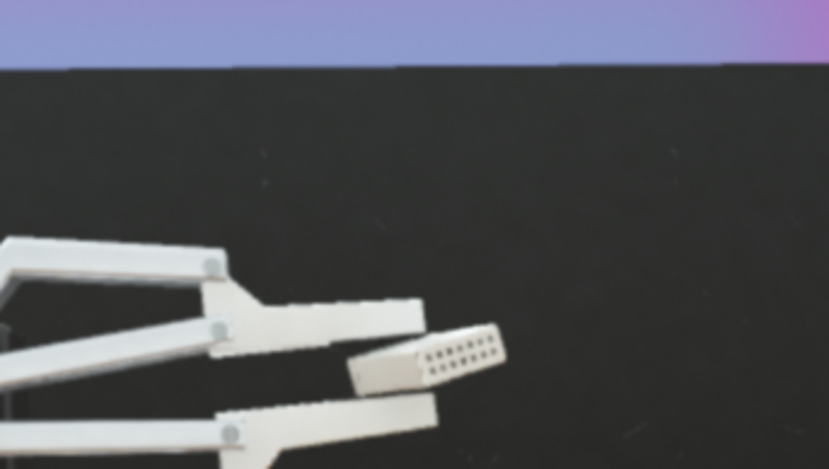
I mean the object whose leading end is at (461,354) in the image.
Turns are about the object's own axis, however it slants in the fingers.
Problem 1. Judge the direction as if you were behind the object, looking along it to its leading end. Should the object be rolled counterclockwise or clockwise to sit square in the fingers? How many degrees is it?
Counterclockwise, 11 degrees

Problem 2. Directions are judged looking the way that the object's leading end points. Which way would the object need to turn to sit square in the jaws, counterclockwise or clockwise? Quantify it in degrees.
Counterclockwise, 11 degrees
